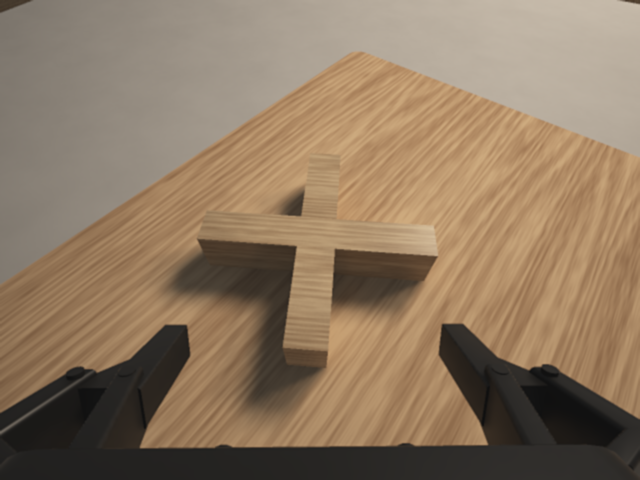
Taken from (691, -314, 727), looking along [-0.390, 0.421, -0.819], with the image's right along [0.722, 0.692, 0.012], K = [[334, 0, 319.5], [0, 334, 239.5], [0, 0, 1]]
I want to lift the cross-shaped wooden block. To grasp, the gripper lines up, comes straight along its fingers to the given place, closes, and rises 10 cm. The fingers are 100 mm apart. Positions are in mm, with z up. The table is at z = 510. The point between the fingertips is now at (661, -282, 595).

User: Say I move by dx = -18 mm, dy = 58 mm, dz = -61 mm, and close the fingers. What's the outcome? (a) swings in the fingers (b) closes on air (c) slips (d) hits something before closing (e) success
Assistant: e
